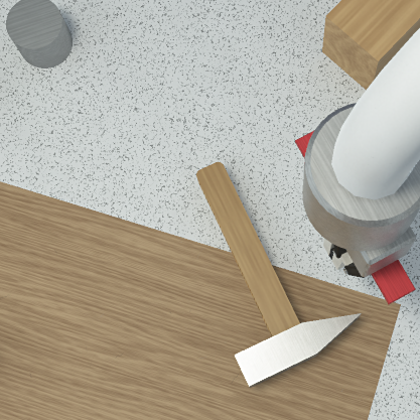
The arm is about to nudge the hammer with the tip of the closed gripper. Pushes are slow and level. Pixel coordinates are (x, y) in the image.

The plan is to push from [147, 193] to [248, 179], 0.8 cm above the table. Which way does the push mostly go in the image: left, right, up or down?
right

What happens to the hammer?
It slides, and turns clockwise by about 20° (seen from above).
